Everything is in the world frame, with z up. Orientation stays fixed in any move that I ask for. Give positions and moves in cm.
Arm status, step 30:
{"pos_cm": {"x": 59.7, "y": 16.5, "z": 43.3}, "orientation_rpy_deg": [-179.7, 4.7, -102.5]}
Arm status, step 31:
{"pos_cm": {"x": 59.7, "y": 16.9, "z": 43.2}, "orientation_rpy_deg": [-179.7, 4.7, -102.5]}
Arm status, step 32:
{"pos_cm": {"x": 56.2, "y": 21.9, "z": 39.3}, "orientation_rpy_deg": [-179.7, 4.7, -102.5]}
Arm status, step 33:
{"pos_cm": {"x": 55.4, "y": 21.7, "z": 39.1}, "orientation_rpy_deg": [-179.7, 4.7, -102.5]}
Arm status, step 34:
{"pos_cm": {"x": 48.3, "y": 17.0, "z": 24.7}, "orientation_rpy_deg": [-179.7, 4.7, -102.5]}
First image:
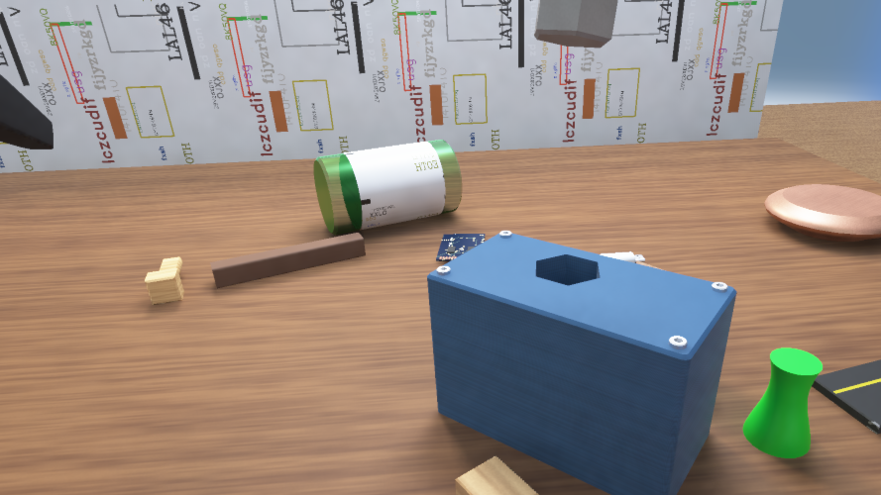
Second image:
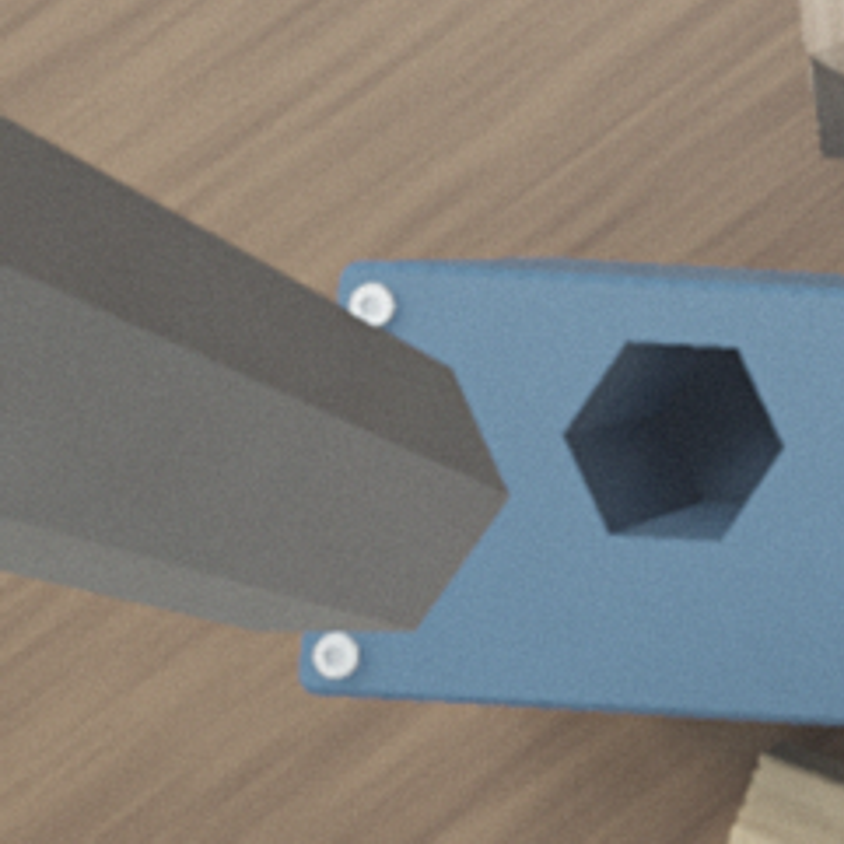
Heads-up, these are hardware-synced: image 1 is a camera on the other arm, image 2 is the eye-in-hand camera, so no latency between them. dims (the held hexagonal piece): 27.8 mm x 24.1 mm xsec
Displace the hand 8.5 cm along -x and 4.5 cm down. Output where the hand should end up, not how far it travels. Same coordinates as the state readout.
{"x": 39.8, "y": 17.0, "z": 20.2}
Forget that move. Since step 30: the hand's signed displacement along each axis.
{"x": -11.4, "y": 0.5, "z": -18.6}
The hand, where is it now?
{"x": 48.3, "y": 17.0, "z": 24.7}
